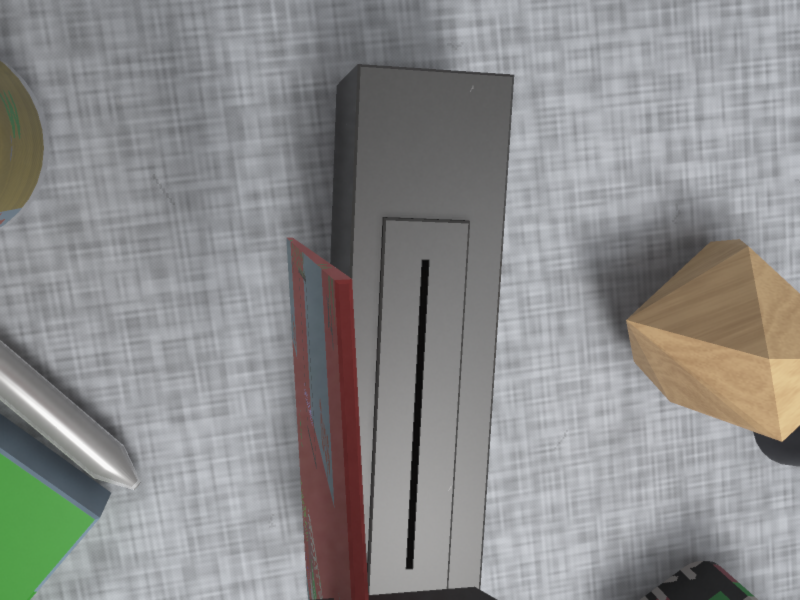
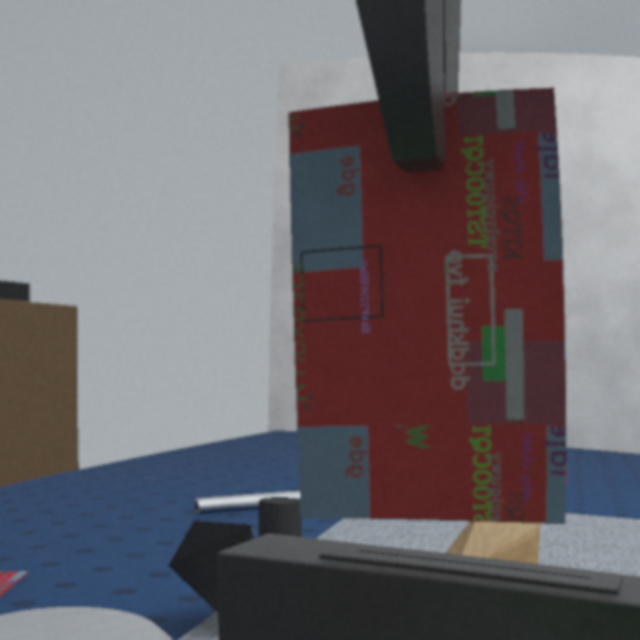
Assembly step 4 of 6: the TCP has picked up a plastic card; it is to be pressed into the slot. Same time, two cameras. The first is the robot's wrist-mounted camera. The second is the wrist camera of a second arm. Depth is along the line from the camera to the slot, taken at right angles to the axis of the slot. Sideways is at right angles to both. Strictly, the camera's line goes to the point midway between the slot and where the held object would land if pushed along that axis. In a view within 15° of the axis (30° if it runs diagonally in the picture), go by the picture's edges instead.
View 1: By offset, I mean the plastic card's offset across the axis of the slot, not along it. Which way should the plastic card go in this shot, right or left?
It should go right.
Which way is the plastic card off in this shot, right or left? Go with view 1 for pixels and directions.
It's off to the left.
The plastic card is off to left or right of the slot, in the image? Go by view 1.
Left
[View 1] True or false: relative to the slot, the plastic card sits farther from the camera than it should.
False
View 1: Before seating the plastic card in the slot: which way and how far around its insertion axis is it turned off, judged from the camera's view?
counterclockwise 5°
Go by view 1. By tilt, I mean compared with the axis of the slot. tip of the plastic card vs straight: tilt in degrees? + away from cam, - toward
+3°
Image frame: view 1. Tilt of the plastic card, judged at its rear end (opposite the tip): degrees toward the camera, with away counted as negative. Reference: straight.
3°
